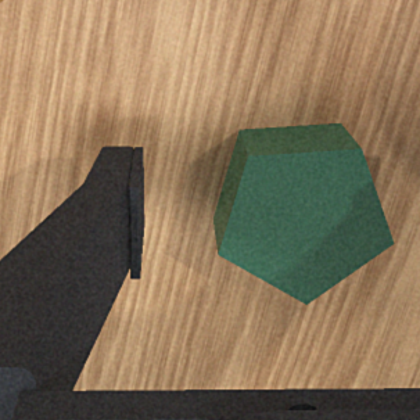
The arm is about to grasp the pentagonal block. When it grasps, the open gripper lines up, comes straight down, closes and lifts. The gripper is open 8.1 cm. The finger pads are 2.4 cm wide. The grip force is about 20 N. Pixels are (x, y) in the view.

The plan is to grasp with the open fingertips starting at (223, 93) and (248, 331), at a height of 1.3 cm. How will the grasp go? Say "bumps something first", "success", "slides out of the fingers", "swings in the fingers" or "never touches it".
success
